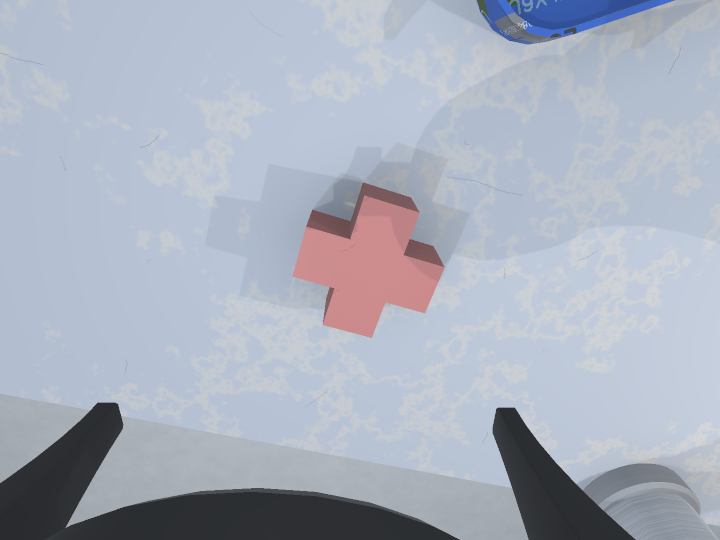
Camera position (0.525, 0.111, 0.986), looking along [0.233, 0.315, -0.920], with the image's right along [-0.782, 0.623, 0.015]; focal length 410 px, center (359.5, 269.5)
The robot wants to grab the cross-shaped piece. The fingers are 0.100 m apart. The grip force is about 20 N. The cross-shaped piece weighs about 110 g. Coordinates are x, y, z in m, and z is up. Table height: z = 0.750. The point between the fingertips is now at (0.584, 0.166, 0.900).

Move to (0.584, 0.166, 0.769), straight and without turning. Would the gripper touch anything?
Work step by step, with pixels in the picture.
Path of the gripper's tip: (309, 416) to (332, 248)
Height above the table: 0.150 m to 0.019 m
After 0.117 m, a finger hits the cross-shaped piece at (424, 261).
Answer: Yes.
